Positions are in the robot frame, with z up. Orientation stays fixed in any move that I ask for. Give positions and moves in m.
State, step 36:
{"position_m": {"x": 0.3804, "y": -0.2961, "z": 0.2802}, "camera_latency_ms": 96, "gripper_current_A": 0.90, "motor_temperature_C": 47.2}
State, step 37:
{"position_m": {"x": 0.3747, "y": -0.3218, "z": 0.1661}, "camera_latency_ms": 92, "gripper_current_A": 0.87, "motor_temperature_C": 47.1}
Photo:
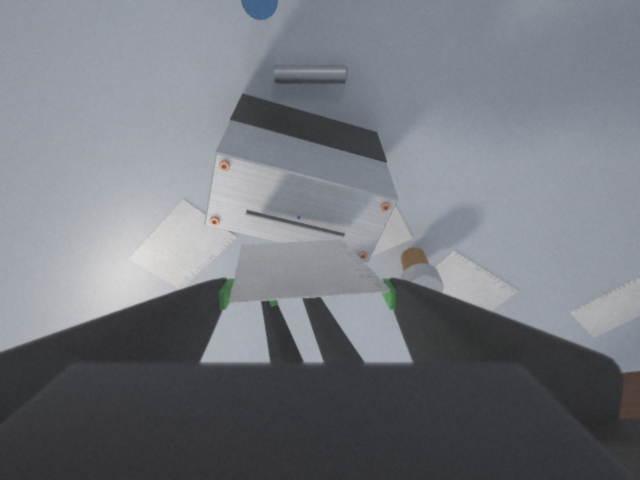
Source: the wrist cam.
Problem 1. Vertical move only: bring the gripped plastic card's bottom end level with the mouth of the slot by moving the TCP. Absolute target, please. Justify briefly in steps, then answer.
Now at {"x": 0.3747, "y": -0.3218, "z": 0.1661}
Move by {"x": 0.0000, "y": 0.0000, "z": -0.0089}
x: 0.3747 + 0.0000 = 0.3747
y: -0.3218 + 0.0000 = -0.3218
z: 0.1661 - 0.0089 = 0.1572
Final answer: {"x": 0.3747, "y": -0.3218, "z": 0.1572}
